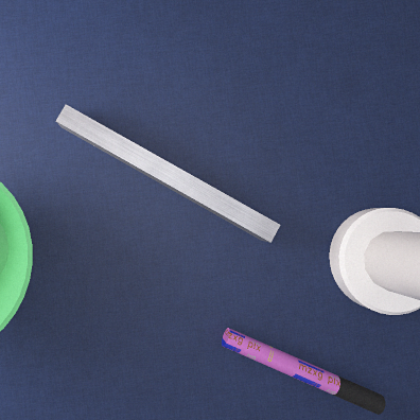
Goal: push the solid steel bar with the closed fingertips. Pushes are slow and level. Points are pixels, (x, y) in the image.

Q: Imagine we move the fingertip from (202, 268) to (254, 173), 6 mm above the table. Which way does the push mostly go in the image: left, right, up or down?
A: up

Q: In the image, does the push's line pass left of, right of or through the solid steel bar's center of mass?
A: Right of it

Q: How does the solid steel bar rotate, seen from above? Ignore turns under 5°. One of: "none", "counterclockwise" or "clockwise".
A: counterclockwise
